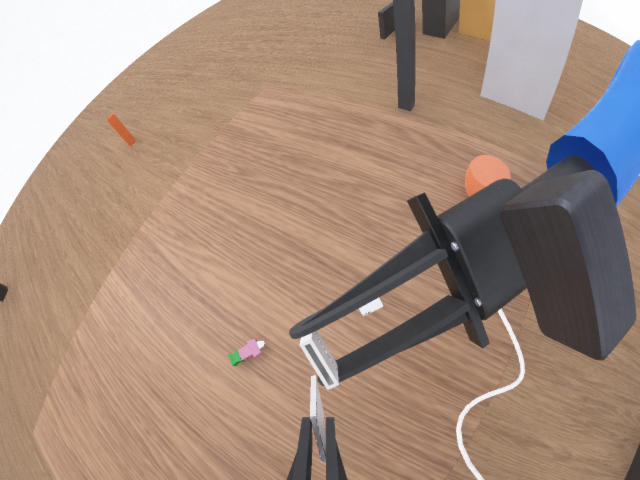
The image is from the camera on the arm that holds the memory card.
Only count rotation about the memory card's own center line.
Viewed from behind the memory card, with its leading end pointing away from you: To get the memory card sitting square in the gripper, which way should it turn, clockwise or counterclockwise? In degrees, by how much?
9 degrees clockwise

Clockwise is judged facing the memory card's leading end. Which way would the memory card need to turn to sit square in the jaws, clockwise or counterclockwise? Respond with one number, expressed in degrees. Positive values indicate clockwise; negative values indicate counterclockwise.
-9
